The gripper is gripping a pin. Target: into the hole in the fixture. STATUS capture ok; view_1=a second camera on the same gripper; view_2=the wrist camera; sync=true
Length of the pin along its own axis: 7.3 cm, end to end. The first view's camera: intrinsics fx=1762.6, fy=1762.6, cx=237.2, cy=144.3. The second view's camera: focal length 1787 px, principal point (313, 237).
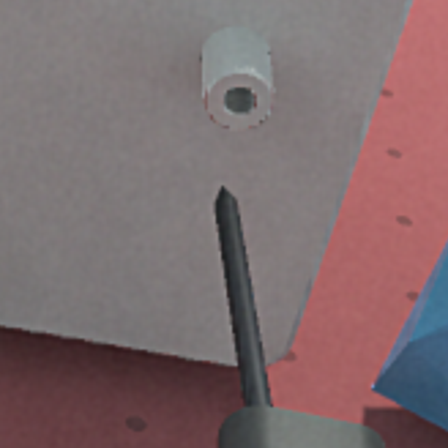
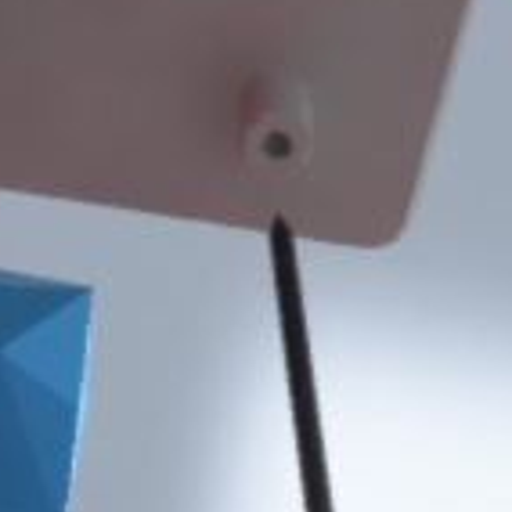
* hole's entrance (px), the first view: (239, 101)
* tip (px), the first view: (223, 187)
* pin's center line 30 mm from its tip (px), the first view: (247, 340)
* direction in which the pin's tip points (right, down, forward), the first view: [-0.09, -0.47, 0.88]
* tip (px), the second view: (278, 215)
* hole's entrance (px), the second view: (275, 146)
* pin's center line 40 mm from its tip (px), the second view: (313, 471)
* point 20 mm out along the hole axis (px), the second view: (275, 241)
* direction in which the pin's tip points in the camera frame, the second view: [-0.10, -0.58, 0.81]
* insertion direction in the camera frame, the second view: [-0.02, -0.55, 0.84]
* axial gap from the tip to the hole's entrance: 19.0 mm
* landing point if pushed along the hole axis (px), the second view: (277, 126)
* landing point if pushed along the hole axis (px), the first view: (217, 99)
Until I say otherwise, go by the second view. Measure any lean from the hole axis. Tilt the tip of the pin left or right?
Right
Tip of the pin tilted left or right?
Left
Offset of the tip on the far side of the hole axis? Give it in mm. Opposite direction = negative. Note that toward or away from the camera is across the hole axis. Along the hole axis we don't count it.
-2.7
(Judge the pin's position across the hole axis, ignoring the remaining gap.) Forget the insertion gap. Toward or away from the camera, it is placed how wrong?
Too much toward the camera
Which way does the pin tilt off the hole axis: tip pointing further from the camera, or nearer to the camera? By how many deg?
nearer, 2 degrees
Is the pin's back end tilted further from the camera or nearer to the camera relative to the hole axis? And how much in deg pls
further, 2 degrees
